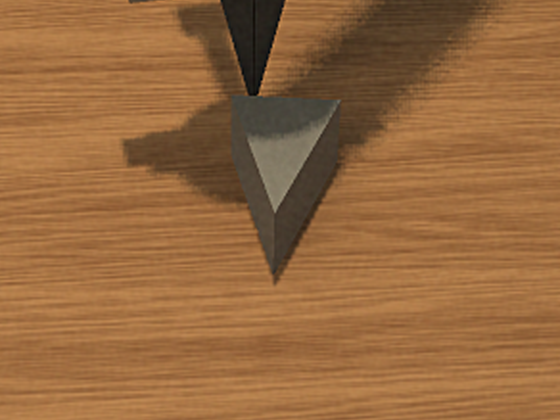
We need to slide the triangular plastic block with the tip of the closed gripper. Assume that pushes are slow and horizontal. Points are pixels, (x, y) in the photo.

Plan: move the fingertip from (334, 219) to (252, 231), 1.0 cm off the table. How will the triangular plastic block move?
It slides, and turns clockwise by about 25° (seen from above).

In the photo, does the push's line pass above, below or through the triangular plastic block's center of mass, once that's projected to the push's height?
Below it

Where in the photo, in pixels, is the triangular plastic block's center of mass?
(281, 164)
